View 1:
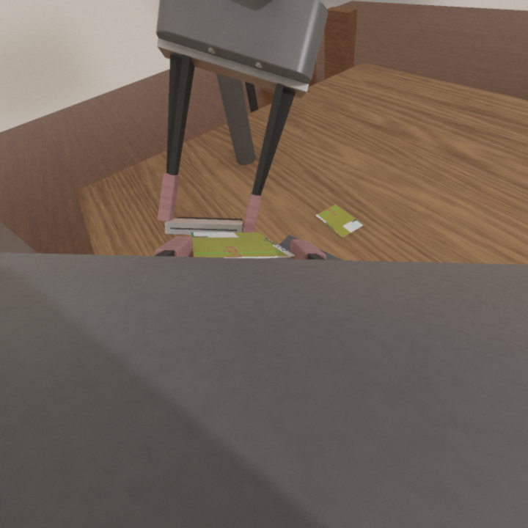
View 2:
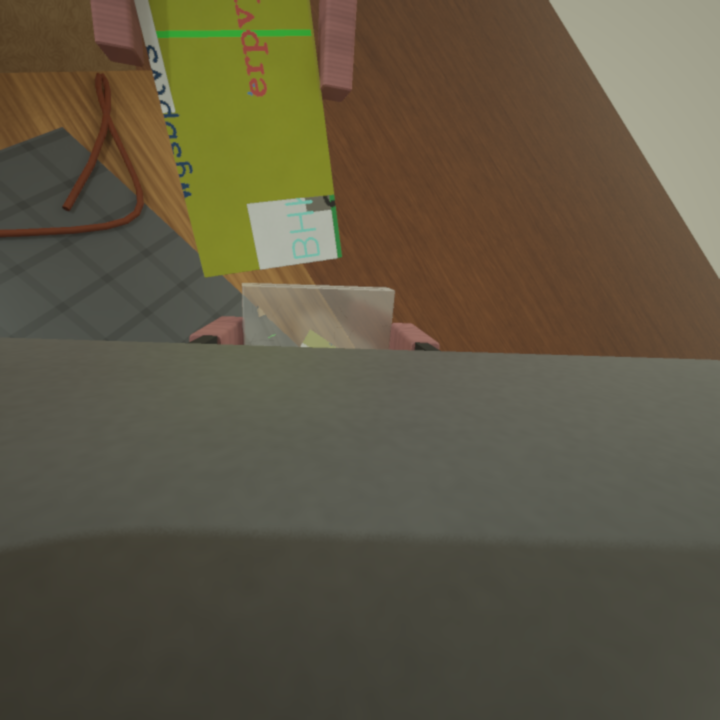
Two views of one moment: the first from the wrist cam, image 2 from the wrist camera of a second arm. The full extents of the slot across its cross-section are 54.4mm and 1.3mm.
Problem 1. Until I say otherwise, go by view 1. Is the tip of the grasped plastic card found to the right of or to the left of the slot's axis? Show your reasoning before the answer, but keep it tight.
Leading end at [225, 232], slot at [203, 229]
Gap along the axis ≈ 7.1 mm
Pushed straight in, it lands at [225, 231]
Its miss has a component of 22.0 px to the right
Scale that way ≈ 1.22 px/mm
Offset = 22.0 / 1.22 = 18.0 mm
So: right
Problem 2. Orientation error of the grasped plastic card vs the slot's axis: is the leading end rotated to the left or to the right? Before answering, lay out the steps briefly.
Leading end at [225, 232]
50 mm back along its center line: [235, 244]
If it were straight, that would be at [220, 244]
The difference has a component of 15.1 px to the right
At about 1.58 px/mm, that's 15.1 / 1.58 = 9.6 mm
Its back end leans asin(9.6 / 50) = 11° that way, so its leading end points to the left
So: left
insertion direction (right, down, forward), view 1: [-0.07, -0.25, 0.97]
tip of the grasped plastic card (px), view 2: [276, 267]
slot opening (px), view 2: [320, 287]
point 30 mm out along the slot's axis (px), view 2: [324, 209]
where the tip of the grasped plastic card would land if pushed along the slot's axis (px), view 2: [276, 285]
